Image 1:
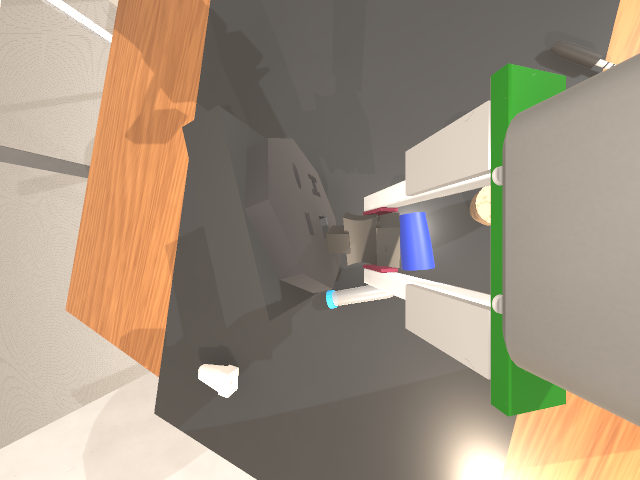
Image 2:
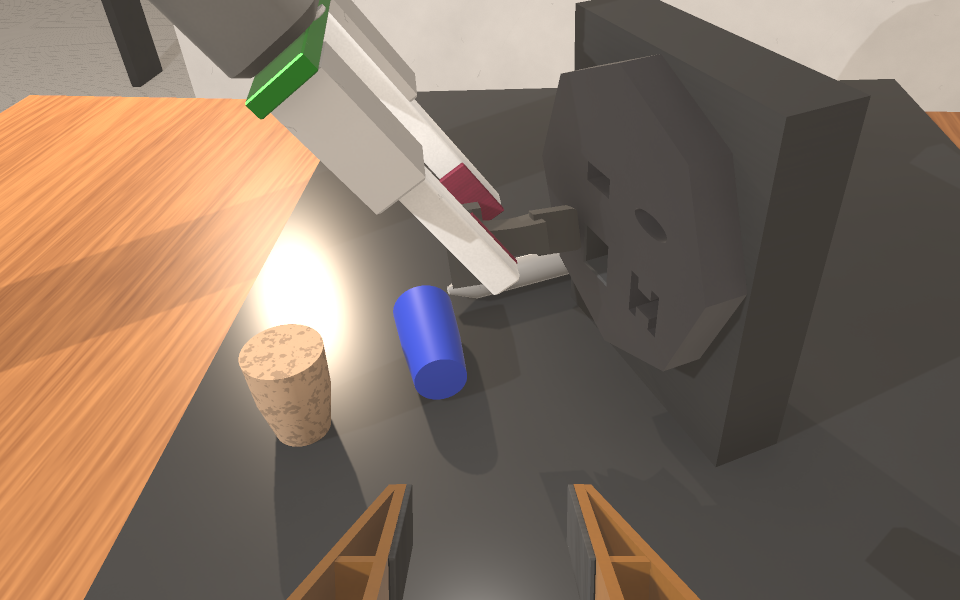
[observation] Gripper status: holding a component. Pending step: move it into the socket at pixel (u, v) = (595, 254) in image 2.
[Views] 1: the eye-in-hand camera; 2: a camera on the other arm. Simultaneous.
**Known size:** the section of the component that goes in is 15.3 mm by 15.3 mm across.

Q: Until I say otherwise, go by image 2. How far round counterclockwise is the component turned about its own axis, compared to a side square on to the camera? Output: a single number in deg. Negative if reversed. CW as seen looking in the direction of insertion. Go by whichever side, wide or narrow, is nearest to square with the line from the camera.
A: -7.9
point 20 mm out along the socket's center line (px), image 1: [349, 218]
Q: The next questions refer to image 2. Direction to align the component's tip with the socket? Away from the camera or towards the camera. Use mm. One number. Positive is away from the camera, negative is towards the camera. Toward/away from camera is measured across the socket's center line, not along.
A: -4.8
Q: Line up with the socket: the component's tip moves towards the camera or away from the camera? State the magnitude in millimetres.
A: 4.8 mm towards
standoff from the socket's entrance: 2.4 mm
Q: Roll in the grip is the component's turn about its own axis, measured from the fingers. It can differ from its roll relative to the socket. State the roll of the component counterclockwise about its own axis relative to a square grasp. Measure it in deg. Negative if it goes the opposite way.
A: 25.4
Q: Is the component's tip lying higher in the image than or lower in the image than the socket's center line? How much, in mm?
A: 12.0 mm higher
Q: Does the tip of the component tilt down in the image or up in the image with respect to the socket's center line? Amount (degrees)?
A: 6.9° down
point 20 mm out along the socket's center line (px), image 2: [546, 268]
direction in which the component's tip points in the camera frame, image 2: [0.99, -0.15, 0.01]
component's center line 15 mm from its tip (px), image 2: [536, 232]
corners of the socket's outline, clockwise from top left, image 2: [585, 225], [607, 247], [605, 283], [584, 261]
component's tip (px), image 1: [329, 239]
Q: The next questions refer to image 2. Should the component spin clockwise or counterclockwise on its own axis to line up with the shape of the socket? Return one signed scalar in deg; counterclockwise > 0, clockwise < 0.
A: -25.7
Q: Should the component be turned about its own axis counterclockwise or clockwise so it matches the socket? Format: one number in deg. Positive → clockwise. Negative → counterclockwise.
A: 25.7
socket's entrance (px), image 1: [325, 226]
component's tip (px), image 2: [575, 226]
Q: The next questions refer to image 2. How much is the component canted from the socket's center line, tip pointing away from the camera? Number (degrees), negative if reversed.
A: -14.5
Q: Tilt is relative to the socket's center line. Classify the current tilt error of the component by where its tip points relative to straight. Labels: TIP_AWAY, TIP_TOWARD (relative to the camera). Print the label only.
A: TIP_TOWARD
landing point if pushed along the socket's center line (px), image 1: [326, 240]
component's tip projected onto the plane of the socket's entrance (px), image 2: [581, 224]
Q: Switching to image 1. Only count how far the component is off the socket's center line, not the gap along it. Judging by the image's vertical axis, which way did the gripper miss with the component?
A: Down
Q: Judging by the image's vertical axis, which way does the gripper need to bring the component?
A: Up
